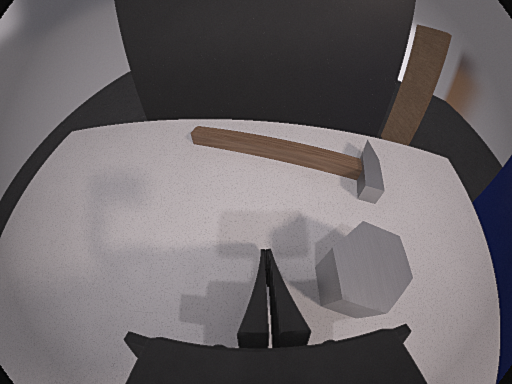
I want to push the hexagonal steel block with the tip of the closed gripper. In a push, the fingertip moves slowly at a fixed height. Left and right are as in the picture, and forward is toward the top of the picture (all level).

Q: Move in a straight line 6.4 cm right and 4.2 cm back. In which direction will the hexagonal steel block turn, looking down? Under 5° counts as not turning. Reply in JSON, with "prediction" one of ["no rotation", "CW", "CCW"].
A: {"prediction": "CCW"}

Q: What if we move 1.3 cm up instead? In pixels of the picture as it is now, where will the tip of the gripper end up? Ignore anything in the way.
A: [266, 251]
